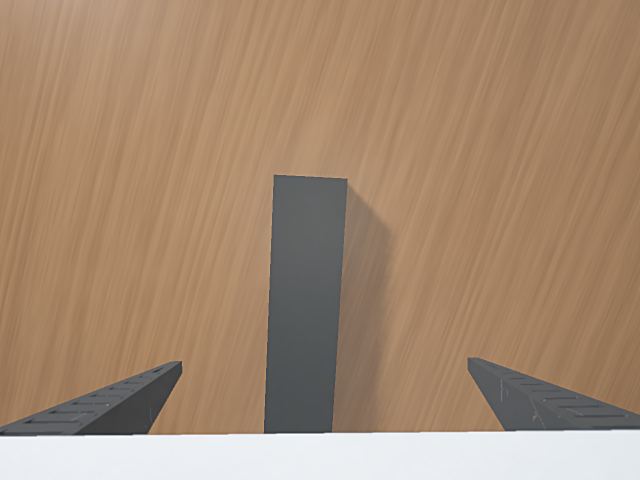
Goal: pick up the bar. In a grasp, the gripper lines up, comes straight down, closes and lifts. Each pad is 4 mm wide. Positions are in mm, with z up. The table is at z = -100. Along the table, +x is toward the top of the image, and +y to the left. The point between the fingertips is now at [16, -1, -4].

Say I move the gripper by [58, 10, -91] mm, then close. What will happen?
It's held firmly, and lifts cleanly.
